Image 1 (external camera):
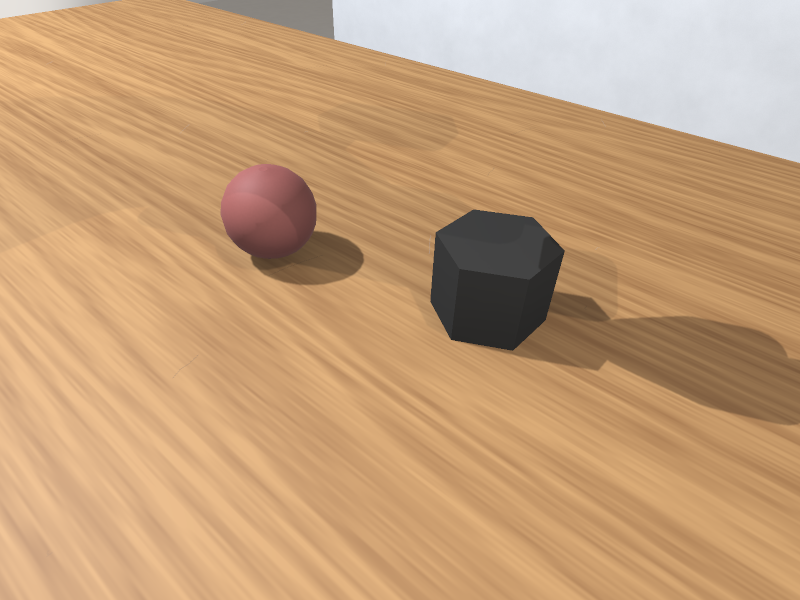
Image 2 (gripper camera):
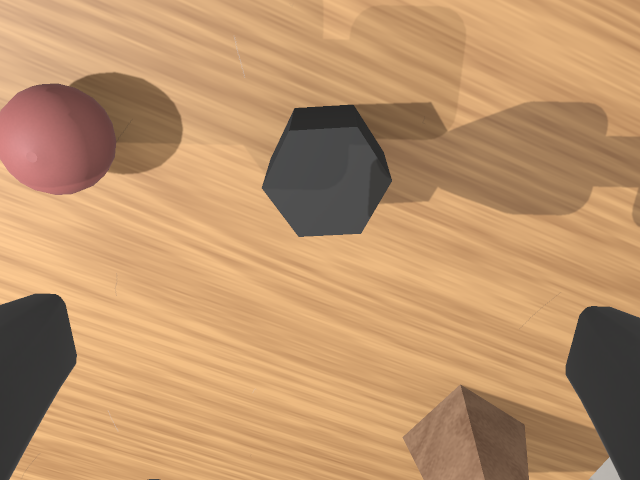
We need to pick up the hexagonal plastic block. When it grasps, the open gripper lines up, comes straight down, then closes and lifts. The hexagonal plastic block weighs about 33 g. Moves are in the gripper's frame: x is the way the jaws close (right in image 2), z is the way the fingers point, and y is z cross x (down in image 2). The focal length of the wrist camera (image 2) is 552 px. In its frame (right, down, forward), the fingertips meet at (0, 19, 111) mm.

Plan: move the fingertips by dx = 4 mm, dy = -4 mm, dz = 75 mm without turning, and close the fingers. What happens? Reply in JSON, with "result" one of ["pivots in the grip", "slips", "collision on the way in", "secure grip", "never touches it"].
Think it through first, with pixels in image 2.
Open fingertips: (178, 180) and (494, 187)
Their height above the table: 33 mm
Way in: clear.
Between the pads: nothing. They close 3 mm short of it.
Answer: {"result": "never touches it"}

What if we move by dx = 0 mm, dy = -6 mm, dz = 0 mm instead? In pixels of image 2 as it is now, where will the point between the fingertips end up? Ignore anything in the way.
(321, 311)
